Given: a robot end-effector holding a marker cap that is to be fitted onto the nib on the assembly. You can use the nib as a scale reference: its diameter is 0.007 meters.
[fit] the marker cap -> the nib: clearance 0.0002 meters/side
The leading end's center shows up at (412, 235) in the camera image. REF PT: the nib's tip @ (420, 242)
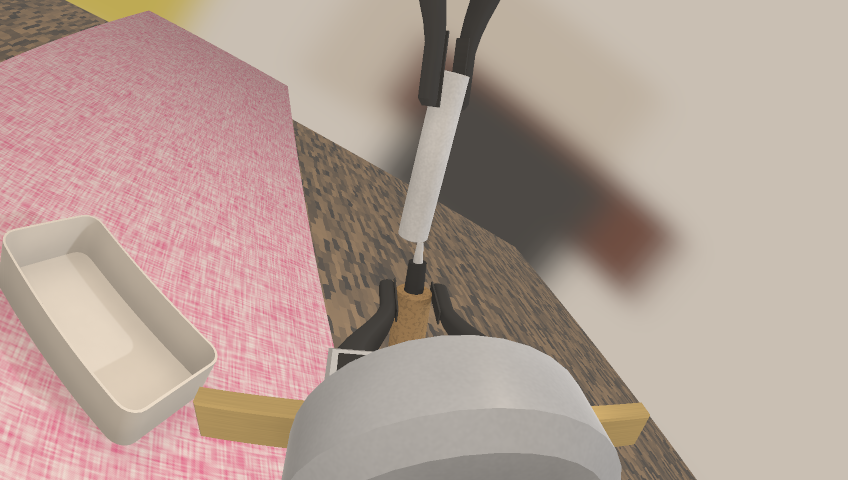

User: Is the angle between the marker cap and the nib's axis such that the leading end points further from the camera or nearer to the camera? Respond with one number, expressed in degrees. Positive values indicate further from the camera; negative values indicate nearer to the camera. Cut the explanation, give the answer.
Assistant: 7
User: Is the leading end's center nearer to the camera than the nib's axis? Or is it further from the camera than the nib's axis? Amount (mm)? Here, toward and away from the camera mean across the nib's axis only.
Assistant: 5.6 mm nearer
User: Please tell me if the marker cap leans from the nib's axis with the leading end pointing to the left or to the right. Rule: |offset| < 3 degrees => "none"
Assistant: Left
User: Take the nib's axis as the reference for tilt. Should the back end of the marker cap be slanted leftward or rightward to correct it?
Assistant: It should be slanted leftward.
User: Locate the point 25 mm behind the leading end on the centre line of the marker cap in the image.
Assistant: (430, 163)
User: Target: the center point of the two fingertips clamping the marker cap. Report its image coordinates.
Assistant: (443, 107)
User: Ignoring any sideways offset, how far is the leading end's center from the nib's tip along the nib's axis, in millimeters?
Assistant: 3.7 mm
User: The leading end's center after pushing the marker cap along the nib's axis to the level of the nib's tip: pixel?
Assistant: (411, 246)
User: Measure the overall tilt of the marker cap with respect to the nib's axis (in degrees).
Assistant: 9
